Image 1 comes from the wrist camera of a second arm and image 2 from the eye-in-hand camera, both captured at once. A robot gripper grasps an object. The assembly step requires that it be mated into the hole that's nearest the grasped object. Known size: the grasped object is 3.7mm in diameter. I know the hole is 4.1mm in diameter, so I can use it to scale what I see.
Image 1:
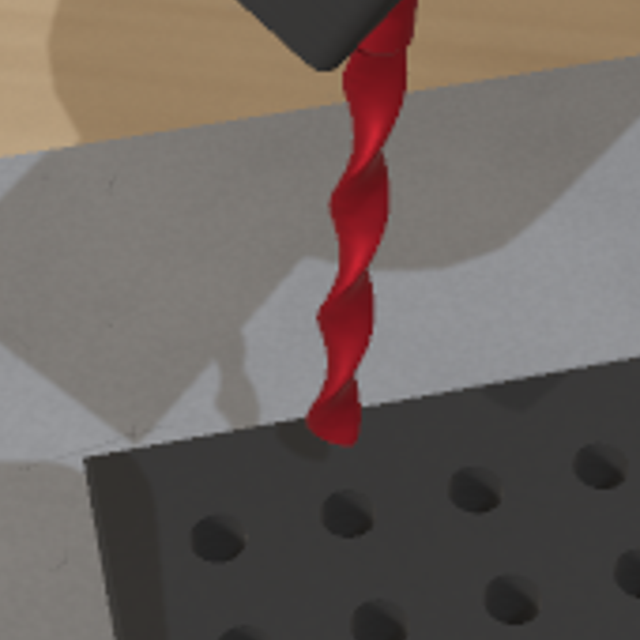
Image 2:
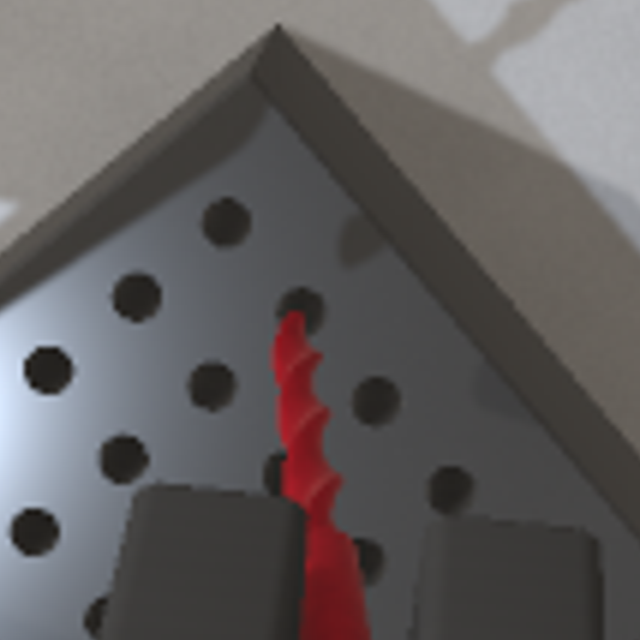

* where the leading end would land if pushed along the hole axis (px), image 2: (304, 294)
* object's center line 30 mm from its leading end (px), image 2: (321, 538)
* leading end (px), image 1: (331, 433)
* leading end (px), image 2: (294, 333)
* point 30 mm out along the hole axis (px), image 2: (256, 488)
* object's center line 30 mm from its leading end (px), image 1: (375, 68)
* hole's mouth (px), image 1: (348, 513)
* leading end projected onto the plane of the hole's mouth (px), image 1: (331, 503)
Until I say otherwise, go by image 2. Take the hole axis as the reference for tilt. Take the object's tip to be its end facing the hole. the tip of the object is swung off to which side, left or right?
left
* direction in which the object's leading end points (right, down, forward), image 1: [-0.07, 0.71, 0.70]
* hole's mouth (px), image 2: (301, 312)
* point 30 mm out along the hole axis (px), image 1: (353, 225)
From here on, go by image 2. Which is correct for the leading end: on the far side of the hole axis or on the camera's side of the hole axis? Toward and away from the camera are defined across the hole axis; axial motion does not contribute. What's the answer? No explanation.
camera's side
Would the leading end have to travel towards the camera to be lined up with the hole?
no
